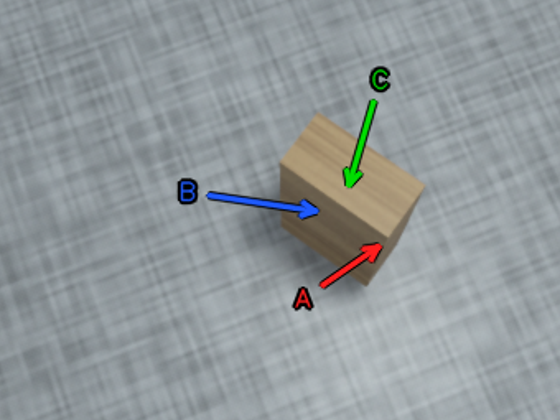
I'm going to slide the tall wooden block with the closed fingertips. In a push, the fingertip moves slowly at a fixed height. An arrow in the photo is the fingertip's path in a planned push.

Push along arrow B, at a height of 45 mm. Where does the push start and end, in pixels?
From [209, 195] to [315, 211]

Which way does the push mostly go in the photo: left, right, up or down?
right

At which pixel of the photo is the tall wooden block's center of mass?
[344, 208]

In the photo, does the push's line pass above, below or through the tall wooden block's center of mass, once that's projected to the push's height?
Through it

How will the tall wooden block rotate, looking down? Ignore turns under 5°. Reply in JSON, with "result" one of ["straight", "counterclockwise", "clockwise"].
{"result": "straight"}
